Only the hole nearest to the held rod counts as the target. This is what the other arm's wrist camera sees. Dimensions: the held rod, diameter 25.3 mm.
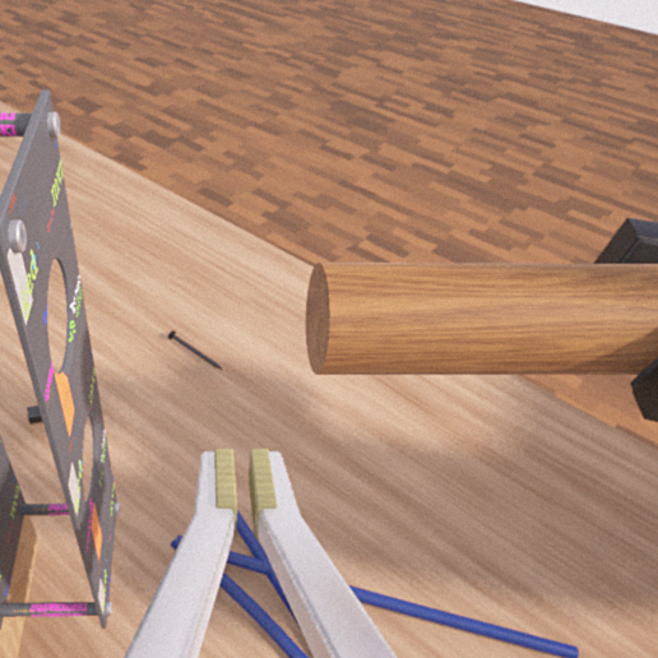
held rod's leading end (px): (316, 319)
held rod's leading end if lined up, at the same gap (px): (306, 317)
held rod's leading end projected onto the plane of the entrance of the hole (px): (52, 318)
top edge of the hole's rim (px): (61, 258)
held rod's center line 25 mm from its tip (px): (425, 319)
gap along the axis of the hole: 59.5 mm

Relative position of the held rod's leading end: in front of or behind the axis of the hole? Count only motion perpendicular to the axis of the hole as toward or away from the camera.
in front

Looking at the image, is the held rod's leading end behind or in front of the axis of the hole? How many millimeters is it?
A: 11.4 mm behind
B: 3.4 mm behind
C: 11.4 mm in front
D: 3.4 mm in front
C
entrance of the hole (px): (62, 316)
